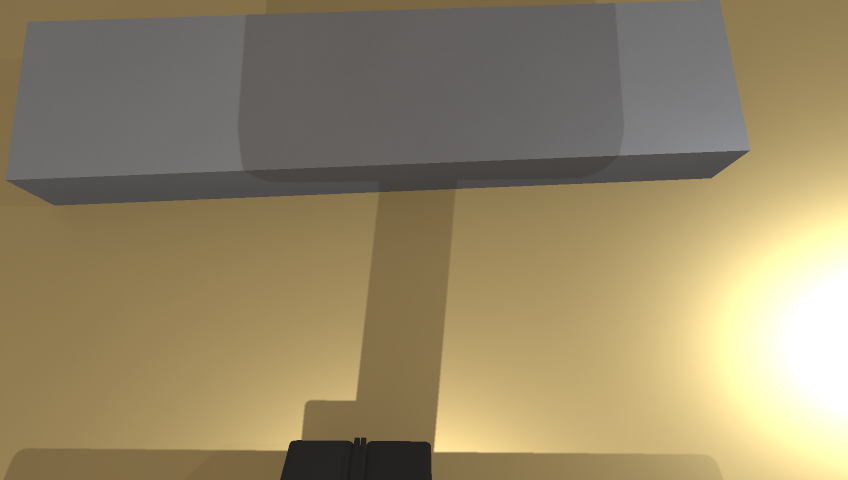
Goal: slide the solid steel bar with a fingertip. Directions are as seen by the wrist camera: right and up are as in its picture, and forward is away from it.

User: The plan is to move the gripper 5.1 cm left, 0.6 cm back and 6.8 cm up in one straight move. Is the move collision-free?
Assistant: Yes.

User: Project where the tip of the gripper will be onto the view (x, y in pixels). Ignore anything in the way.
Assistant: (83, 100)
